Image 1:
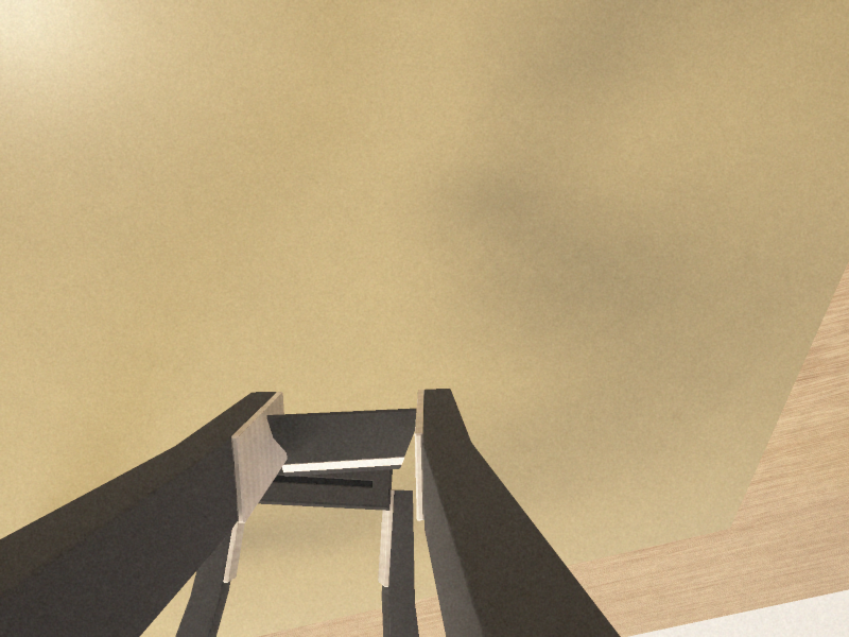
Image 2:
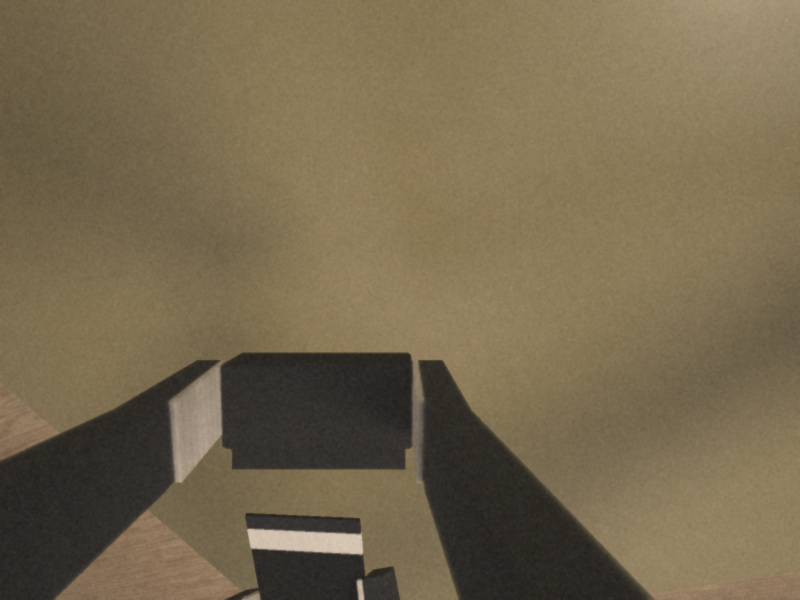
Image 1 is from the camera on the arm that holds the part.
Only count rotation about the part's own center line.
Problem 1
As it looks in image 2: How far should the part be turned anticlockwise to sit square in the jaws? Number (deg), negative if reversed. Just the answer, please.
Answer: 6
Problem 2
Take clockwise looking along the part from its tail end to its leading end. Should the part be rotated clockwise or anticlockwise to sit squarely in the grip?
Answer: clockwise
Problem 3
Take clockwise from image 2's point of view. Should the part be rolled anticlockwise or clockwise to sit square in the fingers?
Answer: anticlockwise
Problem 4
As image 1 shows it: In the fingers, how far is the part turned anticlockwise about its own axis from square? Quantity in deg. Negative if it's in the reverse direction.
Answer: 6
